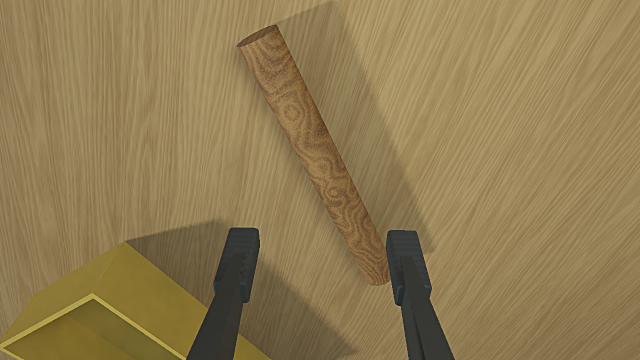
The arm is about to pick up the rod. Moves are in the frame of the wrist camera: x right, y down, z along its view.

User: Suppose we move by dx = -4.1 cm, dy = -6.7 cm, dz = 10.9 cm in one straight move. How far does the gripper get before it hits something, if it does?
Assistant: About 12.4 cm

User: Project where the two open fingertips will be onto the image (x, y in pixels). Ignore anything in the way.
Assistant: [216, 95] and [285, 96]
